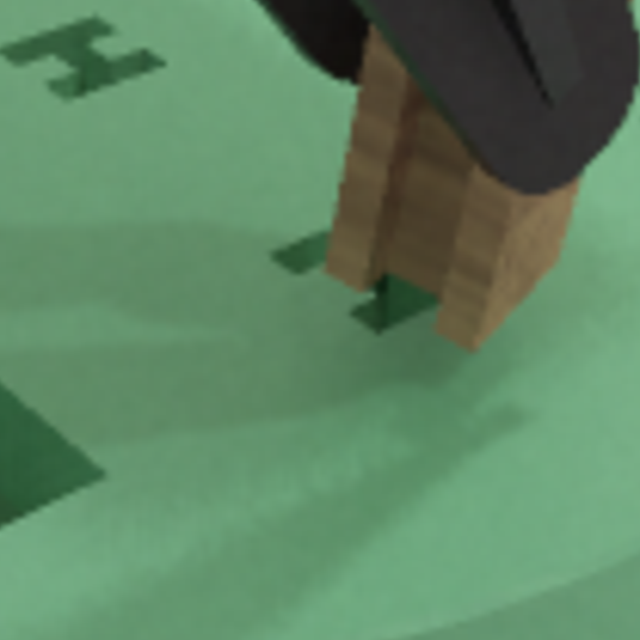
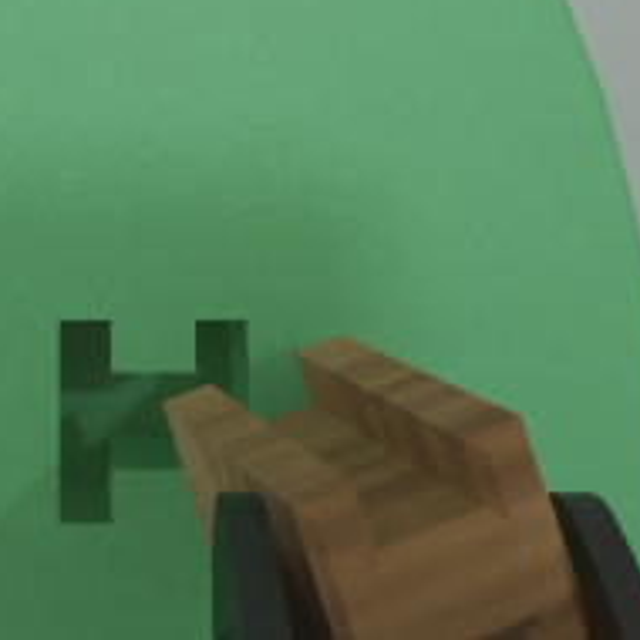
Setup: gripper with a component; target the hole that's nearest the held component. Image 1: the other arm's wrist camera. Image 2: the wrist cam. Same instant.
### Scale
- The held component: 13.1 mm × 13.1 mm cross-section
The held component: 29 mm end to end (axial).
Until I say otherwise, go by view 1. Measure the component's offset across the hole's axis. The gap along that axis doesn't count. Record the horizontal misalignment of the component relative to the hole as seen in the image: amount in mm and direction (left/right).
4.3 mm right

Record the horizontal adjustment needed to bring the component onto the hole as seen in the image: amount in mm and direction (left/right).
4.3 mm left

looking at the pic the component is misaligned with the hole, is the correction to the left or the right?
to the left

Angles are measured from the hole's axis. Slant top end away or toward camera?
away

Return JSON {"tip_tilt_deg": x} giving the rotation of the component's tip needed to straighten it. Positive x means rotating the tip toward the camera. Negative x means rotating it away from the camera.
{"tip_tilt_deg": 7}

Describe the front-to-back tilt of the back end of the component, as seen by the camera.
Leaning toward the camera

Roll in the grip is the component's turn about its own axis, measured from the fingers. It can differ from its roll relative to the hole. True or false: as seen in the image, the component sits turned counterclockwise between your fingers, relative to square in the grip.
True

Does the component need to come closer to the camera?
No.

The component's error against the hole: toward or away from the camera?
Toward

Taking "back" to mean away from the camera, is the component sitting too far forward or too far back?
too far forward

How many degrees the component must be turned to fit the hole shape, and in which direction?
18° clockwise

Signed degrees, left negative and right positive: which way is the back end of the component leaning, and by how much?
+6°

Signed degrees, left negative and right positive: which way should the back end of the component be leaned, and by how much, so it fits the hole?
-6°
